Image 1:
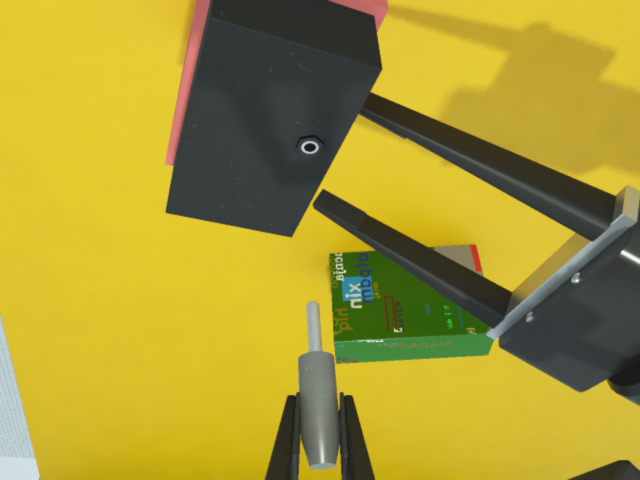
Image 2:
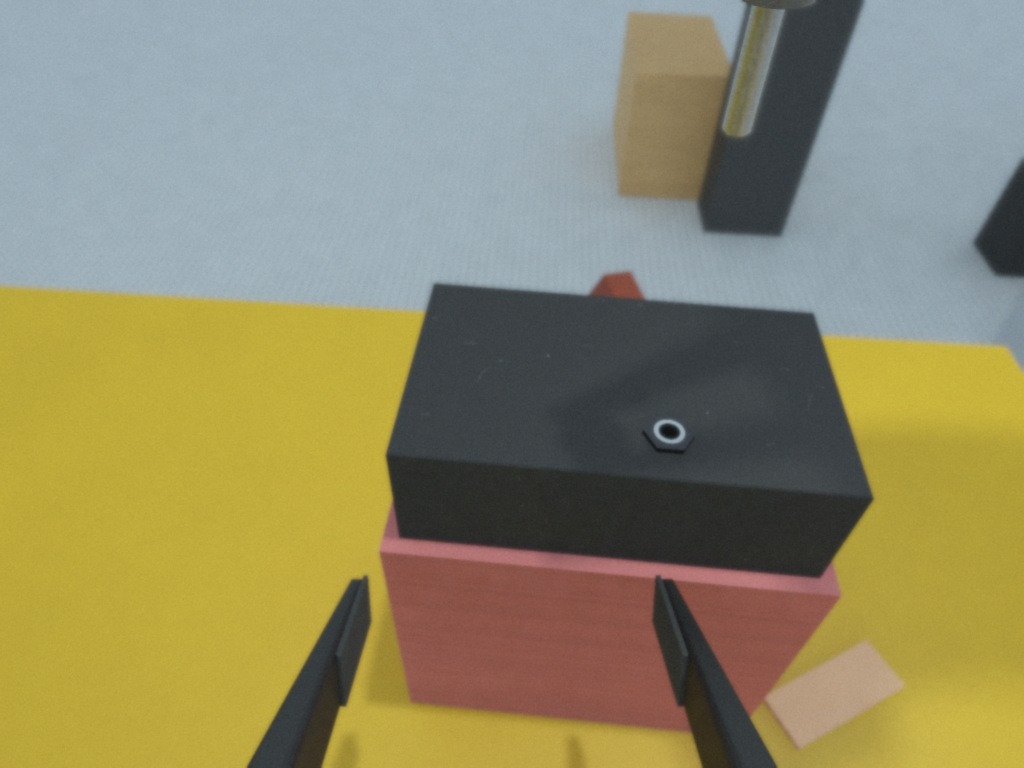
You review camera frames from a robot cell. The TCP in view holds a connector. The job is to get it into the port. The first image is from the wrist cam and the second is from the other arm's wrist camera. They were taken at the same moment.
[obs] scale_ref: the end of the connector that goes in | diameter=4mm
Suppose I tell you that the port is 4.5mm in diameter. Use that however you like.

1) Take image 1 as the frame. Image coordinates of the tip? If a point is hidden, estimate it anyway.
(312, 303)
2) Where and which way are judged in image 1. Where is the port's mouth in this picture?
(309, 147)
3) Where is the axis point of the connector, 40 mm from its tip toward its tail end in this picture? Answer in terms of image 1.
(320, 436)
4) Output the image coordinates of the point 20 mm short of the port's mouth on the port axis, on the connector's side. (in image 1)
(311, 187)
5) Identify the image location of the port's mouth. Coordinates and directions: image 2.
(669, 431)
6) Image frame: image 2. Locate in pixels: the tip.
(735, 132)
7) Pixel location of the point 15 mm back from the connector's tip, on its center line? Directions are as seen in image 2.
(765, 19)
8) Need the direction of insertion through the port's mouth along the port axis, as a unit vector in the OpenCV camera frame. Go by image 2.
[-0.03, 0.70, 0.72]
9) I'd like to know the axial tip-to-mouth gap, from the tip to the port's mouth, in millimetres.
64.4 mm
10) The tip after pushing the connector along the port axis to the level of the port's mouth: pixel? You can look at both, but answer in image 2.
(655, 432)
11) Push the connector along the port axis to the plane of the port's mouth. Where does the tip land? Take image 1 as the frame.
(308, 152)
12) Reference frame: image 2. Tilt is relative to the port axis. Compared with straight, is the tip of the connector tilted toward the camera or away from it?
The tip is tilted 2° away from the camera.
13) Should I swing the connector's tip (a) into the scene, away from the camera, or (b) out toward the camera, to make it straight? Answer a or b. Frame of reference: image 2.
b
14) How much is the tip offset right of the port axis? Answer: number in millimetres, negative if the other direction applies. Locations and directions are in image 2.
-2.5
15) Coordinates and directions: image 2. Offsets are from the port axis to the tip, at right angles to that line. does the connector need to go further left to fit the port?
no
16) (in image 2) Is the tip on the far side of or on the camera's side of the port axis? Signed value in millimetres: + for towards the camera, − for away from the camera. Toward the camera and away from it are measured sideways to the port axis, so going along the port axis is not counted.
1.2
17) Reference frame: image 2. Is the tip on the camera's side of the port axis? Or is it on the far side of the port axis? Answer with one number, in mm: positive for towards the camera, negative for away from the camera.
1.2
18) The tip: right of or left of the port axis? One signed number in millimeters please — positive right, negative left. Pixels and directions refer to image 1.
-0.4
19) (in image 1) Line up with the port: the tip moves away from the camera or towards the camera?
Towards
